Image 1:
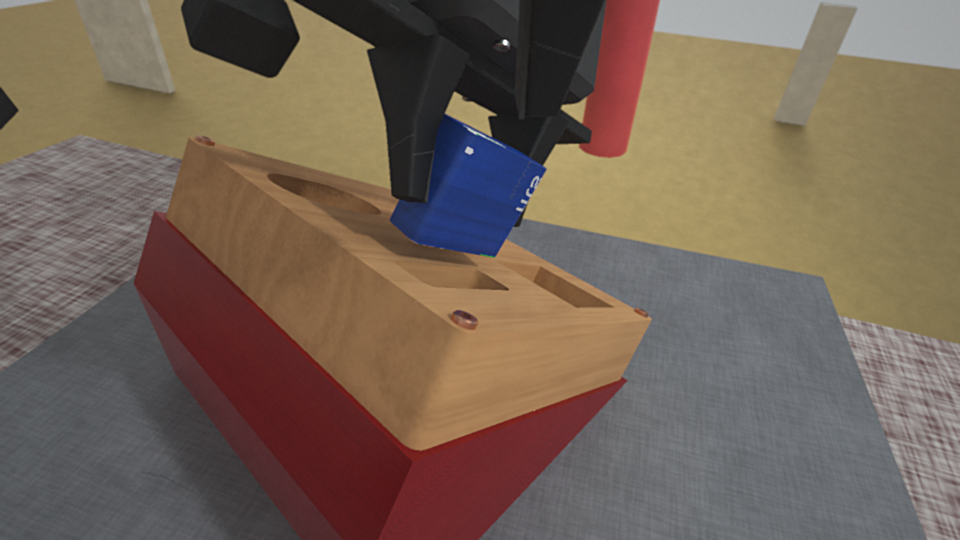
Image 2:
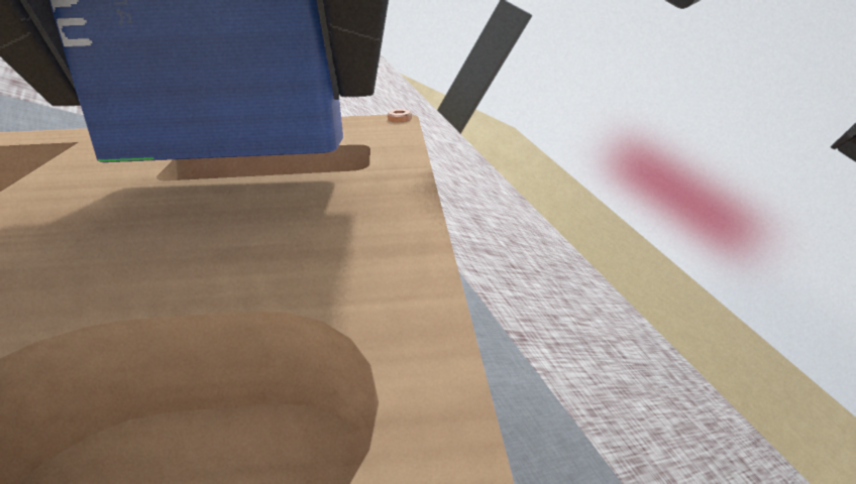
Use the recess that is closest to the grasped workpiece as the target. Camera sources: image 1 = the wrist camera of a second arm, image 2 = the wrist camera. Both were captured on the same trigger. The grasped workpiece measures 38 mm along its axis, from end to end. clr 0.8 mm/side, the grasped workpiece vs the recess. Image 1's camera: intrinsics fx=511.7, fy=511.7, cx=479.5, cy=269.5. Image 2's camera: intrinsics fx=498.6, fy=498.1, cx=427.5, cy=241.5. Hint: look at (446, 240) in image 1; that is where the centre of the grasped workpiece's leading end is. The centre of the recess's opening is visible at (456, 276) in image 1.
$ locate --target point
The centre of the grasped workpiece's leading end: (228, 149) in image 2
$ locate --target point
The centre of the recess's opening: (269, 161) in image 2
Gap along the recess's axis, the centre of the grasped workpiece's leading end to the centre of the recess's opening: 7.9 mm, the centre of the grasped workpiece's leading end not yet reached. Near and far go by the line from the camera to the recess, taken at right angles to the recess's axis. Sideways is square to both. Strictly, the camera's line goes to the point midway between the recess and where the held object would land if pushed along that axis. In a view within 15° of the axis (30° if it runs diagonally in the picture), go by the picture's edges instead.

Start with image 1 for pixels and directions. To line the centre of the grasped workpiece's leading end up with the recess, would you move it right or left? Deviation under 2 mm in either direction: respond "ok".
Right
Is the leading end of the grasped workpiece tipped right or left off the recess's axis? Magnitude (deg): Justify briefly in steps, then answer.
Leading end at (446, 240)
30 mm back along its center line: (488, 163)
If it were straight, that would be at (479, 159)
The difference has a component of 9.3 px right
At about 3.0 px/mm, that's 9.3 / 3.0 = 3.1 mm
Its rear end leans asin(3.1 / 30) = 6° that way, so its leading end points left
=> Left, 6°
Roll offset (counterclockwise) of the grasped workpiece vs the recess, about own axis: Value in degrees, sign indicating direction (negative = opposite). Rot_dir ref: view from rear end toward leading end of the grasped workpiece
-3
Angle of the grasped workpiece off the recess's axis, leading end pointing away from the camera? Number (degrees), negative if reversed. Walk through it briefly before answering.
If it were straight, the grasped workpiece would be seen about 80° from end-on
It's seen about 75° from end-on
Its rear end leans 80 - 75 = 5° toward the camera, so its leading end points away from the camera
=> 5
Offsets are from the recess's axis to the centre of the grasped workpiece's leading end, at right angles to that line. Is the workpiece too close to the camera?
No.
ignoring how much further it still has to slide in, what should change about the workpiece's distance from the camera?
make it closer
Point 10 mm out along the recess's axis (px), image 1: (468, 249)
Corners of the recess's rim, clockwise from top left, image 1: (390, 260), (477, 269), (512, 290), (429, 287)
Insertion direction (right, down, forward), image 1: [-0.39, 0.90, 0.21]
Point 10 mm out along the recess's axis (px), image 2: (261, 118)
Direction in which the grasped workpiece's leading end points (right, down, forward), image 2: [0.04, 0.92, 0.39]
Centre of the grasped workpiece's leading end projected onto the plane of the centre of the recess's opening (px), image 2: (236, 185)
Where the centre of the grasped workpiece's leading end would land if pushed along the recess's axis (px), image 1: (437, 260)
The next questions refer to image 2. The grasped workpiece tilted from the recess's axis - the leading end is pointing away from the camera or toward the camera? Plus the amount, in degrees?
Toward, 7°
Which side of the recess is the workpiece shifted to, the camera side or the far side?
The camera side, 11.6 mm.
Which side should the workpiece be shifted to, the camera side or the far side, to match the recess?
The far side, 11.6 mm.
